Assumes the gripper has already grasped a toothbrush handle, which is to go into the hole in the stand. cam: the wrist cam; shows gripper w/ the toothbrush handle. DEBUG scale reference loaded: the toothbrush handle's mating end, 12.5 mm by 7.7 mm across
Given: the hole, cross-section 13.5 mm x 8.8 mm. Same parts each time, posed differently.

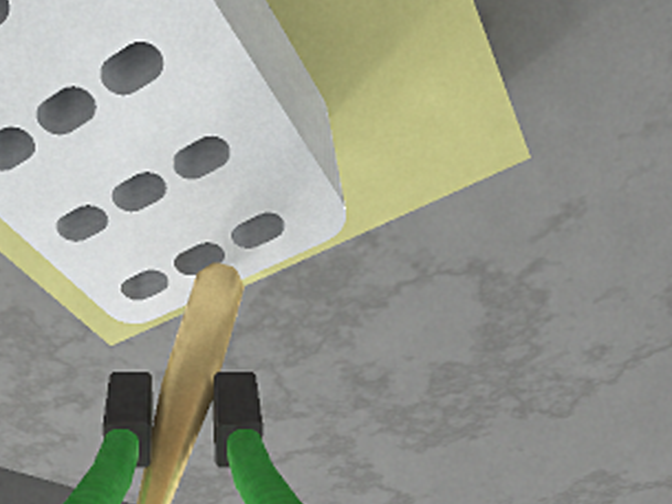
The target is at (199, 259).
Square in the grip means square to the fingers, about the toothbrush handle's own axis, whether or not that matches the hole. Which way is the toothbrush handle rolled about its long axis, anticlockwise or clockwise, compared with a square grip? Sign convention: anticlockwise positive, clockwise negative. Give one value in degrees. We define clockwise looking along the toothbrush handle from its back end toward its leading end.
-4

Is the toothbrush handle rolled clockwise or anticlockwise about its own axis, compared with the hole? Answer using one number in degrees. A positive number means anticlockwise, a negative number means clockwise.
-39

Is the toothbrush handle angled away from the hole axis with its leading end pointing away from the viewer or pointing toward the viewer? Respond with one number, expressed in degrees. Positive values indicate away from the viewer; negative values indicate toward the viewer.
-9

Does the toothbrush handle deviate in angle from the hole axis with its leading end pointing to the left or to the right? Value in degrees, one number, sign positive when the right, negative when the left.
16

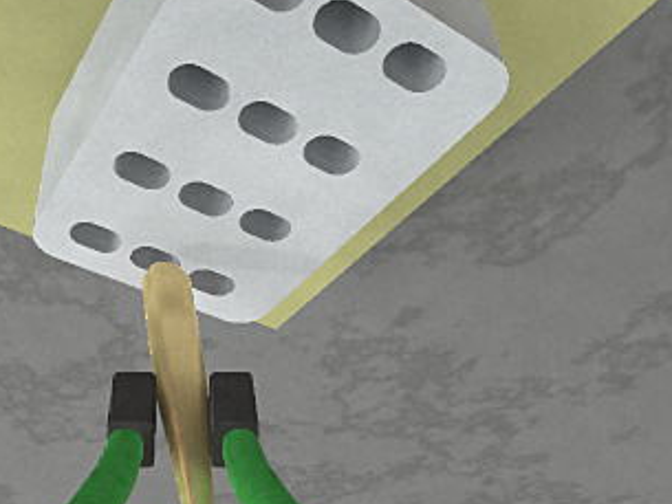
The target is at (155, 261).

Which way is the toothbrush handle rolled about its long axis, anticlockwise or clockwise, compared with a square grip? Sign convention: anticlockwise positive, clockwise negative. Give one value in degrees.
-15

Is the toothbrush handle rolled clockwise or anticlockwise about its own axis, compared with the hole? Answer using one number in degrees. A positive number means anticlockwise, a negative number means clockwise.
15

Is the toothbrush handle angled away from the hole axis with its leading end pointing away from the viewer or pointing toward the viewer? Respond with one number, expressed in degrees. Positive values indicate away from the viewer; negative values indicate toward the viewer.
-4

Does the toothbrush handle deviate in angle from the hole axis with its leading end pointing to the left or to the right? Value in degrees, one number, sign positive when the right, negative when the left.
-9

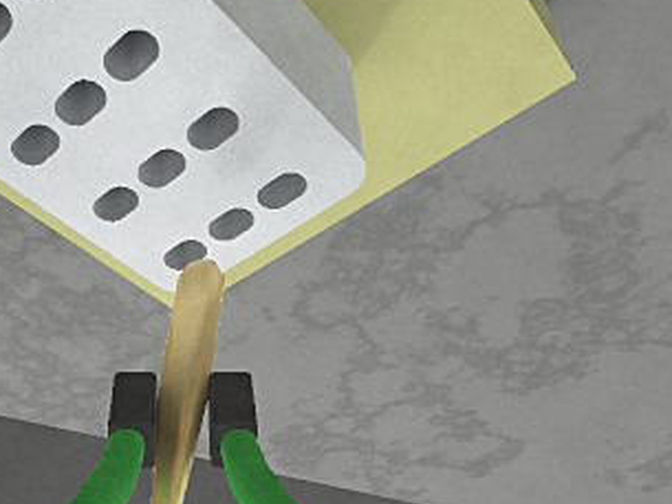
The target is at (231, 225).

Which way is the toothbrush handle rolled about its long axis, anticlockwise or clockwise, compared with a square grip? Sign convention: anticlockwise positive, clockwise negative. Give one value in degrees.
31

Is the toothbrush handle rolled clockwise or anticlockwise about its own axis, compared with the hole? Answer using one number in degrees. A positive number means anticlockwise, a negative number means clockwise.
-15

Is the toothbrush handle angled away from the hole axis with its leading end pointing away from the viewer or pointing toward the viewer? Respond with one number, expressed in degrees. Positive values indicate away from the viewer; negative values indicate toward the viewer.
-8

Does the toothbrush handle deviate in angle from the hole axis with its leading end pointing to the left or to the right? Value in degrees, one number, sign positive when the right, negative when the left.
6

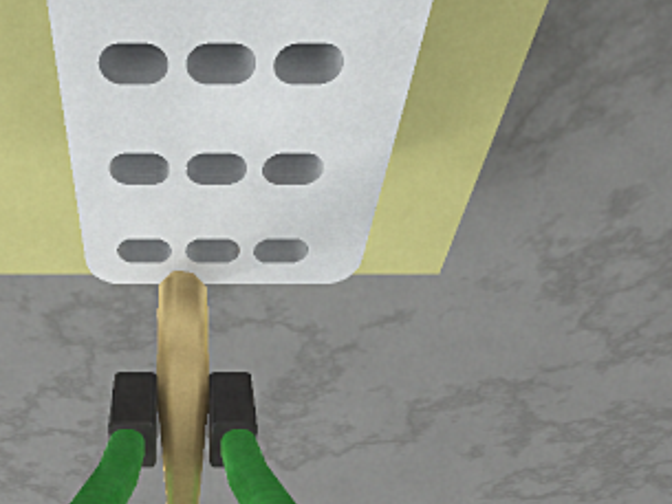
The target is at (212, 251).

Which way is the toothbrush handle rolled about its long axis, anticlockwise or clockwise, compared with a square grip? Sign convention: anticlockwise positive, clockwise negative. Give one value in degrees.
-14

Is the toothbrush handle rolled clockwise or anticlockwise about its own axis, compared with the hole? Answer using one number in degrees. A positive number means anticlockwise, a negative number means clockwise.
-14

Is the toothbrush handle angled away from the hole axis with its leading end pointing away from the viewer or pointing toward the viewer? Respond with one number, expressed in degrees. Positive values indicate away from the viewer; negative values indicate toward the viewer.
0

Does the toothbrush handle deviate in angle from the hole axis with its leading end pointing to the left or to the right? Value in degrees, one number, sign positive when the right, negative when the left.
0

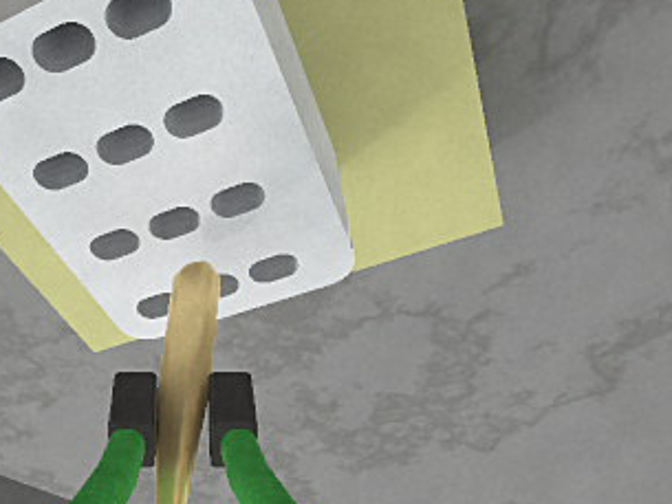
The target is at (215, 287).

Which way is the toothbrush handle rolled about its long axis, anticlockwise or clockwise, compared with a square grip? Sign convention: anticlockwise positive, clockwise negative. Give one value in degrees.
24

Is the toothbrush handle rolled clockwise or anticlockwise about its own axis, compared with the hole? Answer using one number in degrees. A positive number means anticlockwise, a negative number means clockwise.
-2

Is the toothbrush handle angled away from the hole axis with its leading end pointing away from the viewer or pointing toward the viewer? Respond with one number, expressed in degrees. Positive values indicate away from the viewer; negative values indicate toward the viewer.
-9

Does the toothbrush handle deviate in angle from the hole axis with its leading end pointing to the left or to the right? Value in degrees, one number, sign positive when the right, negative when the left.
6

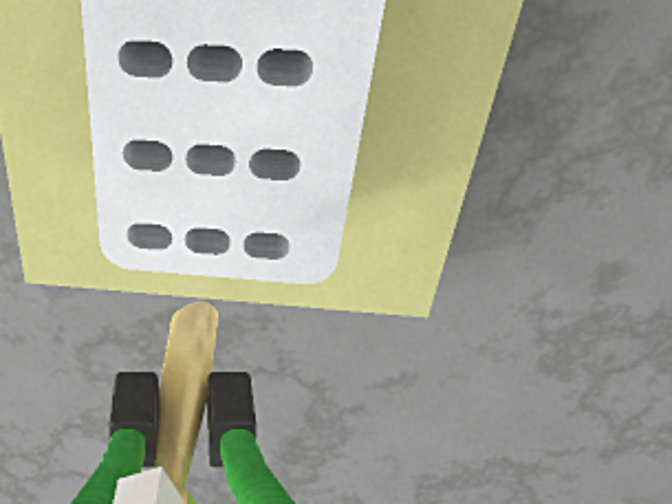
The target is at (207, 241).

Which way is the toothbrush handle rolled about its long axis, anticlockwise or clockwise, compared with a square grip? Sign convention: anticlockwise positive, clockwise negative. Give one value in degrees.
26

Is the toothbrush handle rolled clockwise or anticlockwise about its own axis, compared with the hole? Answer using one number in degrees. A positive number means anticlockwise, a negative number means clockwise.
27

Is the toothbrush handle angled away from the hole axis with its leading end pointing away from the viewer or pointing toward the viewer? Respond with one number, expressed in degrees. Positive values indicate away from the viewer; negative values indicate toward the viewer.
7

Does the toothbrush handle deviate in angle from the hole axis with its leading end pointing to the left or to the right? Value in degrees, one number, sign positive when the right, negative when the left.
-1

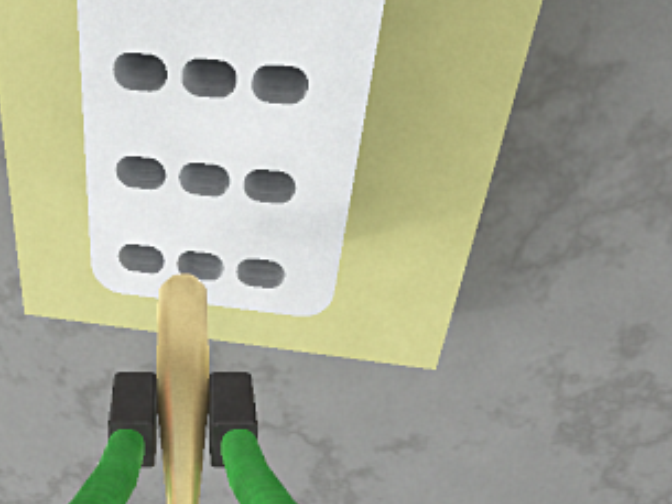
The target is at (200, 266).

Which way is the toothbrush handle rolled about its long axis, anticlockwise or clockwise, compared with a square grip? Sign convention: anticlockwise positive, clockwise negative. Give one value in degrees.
0

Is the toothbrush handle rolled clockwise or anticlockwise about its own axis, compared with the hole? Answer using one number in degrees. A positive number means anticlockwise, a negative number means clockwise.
0

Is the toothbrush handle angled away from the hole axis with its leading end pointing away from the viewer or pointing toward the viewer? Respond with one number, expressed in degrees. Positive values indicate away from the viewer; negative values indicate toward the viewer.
-12

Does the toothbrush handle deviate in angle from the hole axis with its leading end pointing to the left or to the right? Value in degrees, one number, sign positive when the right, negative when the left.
-15

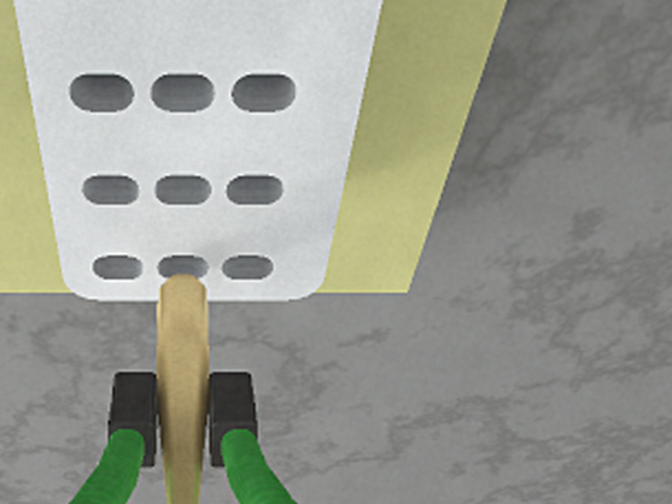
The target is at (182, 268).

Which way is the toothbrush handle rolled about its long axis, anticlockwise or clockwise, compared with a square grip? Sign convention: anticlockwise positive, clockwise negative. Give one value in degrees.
0

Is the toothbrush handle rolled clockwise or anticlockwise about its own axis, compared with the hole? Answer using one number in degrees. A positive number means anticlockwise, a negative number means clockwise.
0

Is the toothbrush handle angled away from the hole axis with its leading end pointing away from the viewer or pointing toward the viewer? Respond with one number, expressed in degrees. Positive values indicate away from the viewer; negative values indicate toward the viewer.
0

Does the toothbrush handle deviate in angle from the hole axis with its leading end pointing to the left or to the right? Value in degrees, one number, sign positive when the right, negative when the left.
0
